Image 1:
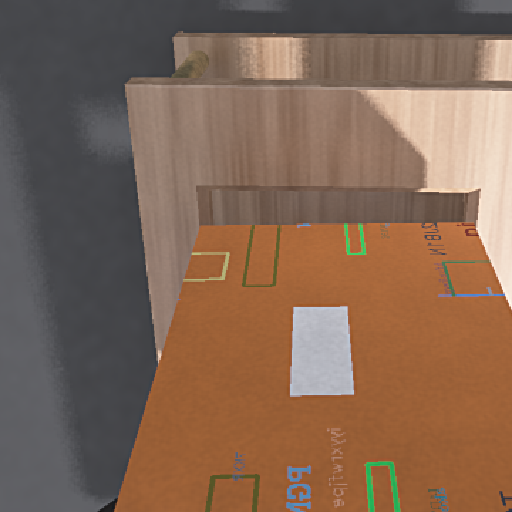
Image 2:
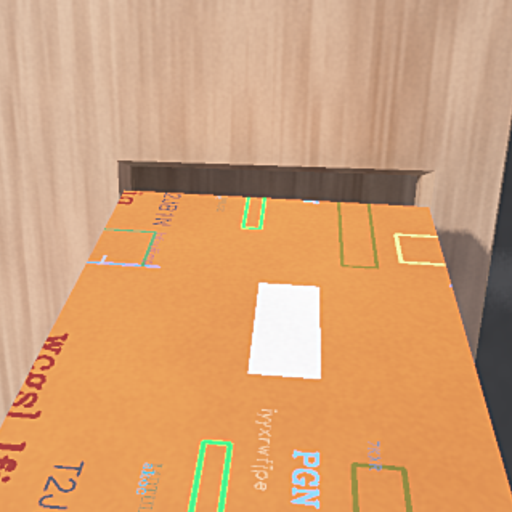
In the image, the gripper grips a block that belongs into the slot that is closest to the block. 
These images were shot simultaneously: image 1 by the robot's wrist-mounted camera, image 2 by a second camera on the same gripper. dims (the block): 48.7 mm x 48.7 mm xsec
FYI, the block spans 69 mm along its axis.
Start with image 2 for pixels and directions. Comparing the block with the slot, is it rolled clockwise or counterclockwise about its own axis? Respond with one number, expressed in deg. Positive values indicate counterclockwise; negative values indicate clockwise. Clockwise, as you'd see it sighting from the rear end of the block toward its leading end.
0
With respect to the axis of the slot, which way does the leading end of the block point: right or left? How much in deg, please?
2° right
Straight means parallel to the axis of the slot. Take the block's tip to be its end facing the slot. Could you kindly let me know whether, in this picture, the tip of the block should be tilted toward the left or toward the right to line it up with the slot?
The tip should be tilted toward the left.
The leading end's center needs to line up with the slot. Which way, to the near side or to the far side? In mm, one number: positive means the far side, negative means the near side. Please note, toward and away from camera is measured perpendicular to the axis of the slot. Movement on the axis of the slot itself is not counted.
0.5
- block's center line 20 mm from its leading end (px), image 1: (340, 408)
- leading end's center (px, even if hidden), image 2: (269, 324)
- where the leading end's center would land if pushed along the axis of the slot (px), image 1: (337, 308)
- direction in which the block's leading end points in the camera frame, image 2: [0.11, -0.36, 0.93]
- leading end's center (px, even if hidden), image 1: (336, 333)
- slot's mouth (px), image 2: (270, 299)
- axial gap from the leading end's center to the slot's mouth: 8.4 mm
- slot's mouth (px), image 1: (337, 306)
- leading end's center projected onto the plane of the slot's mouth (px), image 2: (270, 296)
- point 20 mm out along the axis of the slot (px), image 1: (336, 371)
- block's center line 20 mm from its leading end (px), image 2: (262, 404)
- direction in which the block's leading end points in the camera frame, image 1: [-0.03, -0.41, 0.91]
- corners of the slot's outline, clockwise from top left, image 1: (206, 194), (470, 196), (451, 404), (222, 401)
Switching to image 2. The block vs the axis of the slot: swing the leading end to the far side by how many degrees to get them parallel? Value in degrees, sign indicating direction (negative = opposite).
-1
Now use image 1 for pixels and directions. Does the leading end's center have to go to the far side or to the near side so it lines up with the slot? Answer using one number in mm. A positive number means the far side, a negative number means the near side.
-0.5
